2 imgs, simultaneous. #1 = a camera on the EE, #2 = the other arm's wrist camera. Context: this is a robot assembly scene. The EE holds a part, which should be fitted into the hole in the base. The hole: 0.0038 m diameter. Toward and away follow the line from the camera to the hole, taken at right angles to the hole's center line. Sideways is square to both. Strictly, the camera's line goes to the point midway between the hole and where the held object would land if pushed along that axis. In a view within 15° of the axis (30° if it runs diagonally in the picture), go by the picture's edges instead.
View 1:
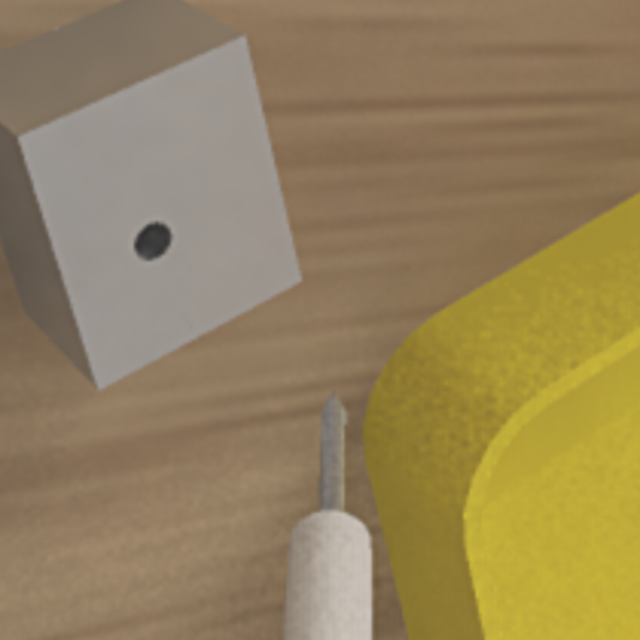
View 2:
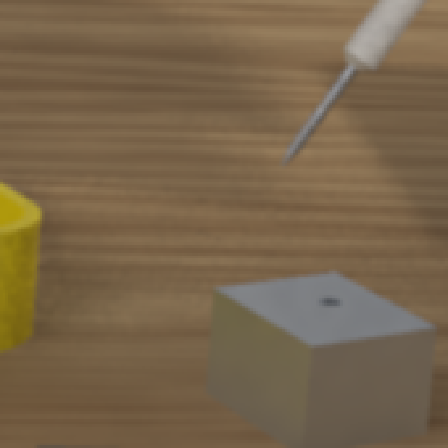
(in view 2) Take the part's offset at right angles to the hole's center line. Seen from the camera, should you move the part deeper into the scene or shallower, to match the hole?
Shallower
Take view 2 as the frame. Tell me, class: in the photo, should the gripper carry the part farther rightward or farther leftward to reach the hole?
It should carry it farther rightward.
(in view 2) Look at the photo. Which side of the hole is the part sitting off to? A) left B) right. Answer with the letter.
A
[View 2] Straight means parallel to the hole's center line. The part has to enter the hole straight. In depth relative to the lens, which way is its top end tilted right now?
Away from the lens
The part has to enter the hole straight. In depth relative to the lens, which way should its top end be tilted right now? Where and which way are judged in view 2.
Toward the lens
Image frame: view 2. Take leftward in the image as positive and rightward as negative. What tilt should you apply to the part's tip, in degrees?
-31°
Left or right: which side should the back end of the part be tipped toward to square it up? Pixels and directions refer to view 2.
Left
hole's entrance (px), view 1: (153, 241)
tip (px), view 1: (333, 393)
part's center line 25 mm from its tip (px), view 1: (329, 586)
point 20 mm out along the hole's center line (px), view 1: (265, 335)
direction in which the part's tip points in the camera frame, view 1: [-0.01, -0.36, 0.93]
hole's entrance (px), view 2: (330, 302)
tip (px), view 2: (281, 165)
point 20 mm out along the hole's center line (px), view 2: (342, 177)
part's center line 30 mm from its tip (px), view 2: (395, 9)
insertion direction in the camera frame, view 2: [-0.10, 0.98, 0.16]
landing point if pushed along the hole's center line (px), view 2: (270, 287)
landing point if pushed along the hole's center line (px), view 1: (221, 299)
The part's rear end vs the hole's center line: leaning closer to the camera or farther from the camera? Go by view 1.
closer
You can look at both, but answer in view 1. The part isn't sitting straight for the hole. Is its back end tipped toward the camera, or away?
Toward
